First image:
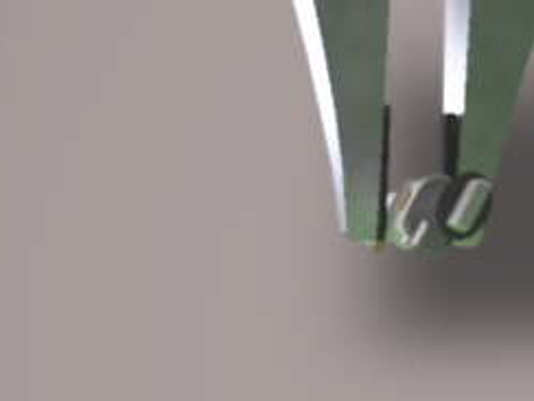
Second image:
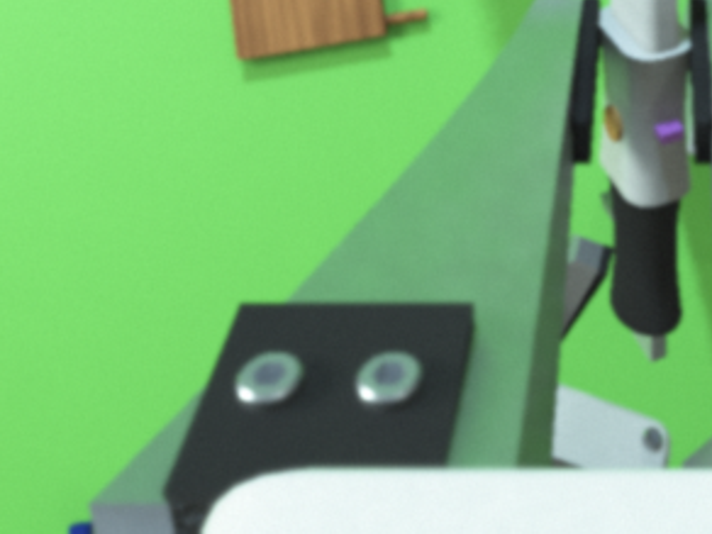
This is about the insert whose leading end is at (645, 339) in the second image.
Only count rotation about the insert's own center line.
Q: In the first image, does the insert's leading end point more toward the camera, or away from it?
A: toward
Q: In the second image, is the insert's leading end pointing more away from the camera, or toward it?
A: away
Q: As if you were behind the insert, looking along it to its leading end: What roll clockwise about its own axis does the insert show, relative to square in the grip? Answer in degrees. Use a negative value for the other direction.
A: -26
